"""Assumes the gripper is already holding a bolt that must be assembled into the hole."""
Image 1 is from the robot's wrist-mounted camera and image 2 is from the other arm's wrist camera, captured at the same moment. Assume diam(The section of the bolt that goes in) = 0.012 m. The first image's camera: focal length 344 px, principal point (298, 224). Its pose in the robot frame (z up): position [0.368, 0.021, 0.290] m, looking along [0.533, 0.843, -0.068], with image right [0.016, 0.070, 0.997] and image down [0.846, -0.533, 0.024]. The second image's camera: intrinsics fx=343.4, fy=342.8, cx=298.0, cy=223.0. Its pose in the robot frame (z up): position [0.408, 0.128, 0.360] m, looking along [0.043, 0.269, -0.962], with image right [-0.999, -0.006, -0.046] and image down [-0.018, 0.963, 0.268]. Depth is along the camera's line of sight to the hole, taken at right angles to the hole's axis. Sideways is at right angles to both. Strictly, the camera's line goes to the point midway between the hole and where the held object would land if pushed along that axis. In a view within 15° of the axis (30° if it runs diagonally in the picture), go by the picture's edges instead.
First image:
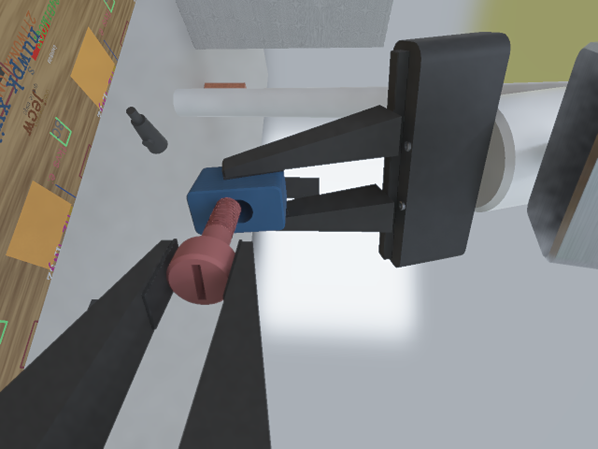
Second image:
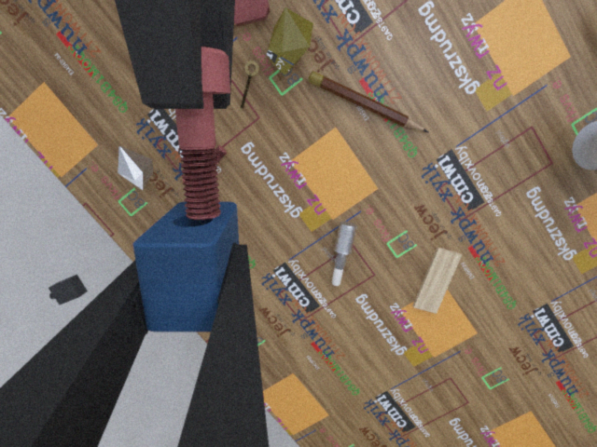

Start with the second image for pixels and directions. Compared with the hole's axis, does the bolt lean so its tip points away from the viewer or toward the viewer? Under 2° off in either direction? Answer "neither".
neither
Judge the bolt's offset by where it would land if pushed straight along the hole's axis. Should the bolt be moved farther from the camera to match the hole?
No
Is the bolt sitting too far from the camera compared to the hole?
Yes
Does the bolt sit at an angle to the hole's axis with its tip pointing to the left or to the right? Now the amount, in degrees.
0°
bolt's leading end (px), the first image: (228, 208)
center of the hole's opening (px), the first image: (239, 211)
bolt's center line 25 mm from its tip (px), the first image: (216, 238)
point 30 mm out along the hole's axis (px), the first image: (228, 249)
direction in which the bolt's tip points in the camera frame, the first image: [0.02, -0.53, 0.85]
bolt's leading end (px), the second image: (203, 215)
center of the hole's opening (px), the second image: (193, 220)
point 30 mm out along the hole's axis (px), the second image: (183, 127)
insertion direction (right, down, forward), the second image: [-0.01, 0.94, 0.34]
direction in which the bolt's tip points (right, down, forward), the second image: [-0.01, 0.95, 0.32]
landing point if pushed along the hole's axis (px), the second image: (203, 215)
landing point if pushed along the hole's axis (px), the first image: (228, 207)
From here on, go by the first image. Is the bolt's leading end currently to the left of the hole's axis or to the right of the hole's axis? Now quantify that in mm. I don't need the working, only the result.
5.4 mm left
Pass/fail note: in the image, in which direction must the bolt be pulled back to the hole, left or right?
Right
